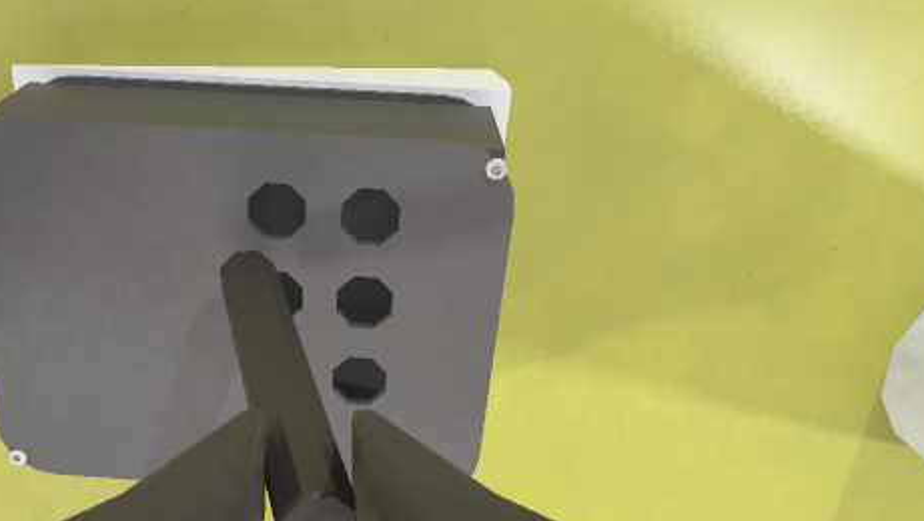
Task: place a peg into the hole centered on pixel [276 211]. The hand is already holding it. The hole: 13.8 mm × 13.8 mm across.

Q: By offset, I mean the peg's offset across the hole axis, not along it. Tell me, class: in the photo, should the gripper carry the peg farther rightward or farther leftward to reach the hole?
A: It should carry it farther rightward.
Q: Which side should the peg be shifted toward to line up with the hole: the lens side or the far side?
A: the lens side
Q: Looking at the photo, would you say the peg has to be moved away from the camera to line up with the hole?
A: No
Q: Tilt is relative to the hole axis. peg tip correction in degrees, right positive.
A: 14
